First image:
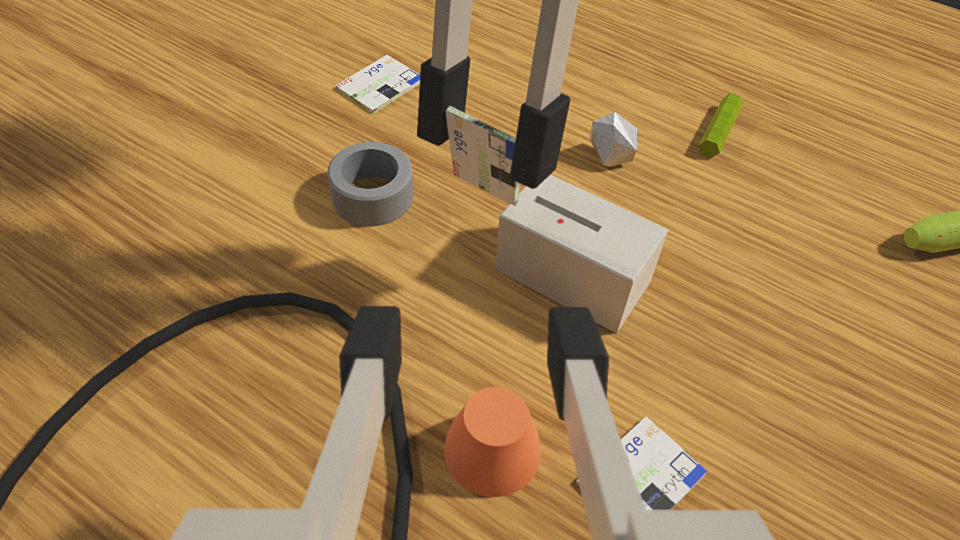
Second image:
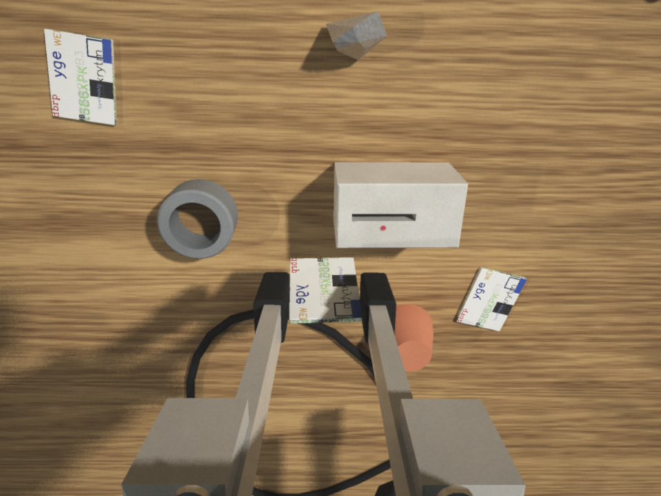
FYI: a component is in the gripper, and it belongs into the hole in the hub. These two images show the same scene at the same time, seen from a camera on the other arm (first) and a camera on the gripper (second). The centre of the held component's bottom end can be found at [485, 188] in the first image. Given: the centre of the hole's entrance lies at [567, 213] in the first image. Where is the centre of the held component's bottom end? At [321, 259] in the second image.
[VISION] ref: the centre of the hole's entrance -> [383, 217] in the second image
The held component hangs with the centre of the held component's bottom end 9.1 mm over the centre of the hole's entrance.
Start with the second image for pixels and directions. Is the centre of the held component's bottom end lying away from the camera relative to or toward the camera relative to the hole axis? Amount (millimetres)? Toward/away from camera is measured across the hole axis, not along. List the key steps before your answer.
The second image: leading end at [321, 259], hole at [383, 217]
The first image: leading end at [485, 188], hole at [567, 213]
Let g be the gap along the axis, d the offset away from the second image's camera, and s the offset to the right in the second image
s ≈ -26.3 mm
In the second image it looks 7.5 mm out along the axis: 0.41 g + 0.9 d + 0.16 s = 7.5
In the first image it looks 3.4 mm out along the axis: 0.69 g - 0.71 d - 0.13 s = 3.4
Solving: g = 9.1 mm, d = 8.9 mm
Answer: Away, 8.9 mm

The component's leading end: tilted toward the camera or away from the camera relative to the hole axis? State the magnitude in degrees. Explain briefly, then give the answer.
If it were straight, the component would be seen about 28° from end-on
It's seen about 39° from end-on
Its rear end leans 39 - 28 = 11° away from the camera, so its leading end points toward the camera
Answer: Toward, 11 degrees
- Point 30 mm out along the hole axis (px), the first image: [579, 146]
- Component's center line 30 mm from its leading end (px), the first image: [482, 128]
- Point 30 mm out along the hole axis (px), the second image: [396, 252]
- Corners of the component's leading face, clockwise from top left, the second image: [290, 258], [353, 257], [353, 261], [290, 262]
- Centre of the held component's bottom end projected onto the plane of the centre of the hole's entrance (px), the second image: [321, 249]
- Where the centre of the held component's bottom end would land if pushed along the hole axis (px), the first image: [484, 207]

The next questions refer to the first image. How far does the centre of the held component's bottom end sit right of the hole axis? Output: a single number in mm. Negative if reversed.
-27.7

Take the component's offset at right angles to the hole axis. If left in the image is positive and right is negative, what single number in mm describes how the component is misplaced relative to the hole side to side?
+27.7 mm
